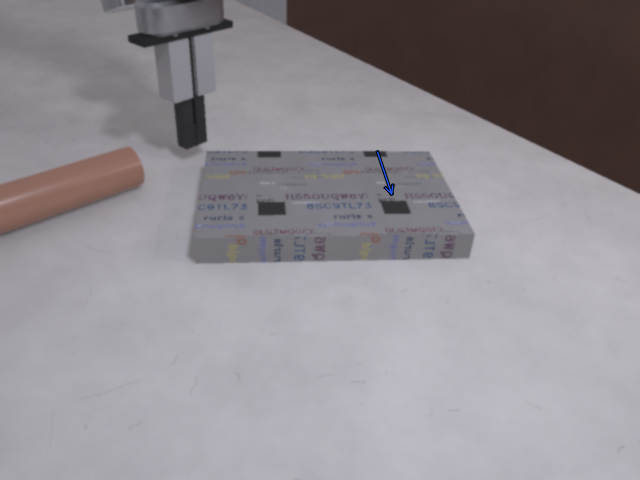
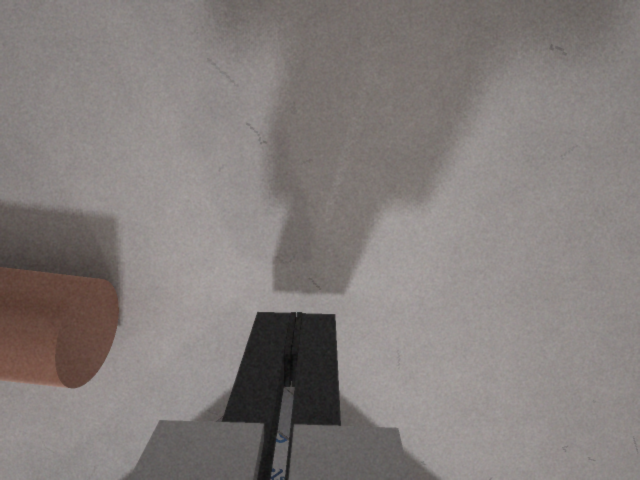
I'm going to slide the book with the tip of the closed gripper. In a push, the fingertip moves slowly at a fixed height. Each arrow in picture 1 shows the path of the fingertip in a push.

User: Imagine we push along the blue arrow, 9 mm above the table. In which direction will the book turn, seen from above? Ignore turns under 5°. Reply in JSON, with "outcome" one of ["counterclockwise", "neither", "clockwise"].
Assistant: {"outcome": "clockwise"}
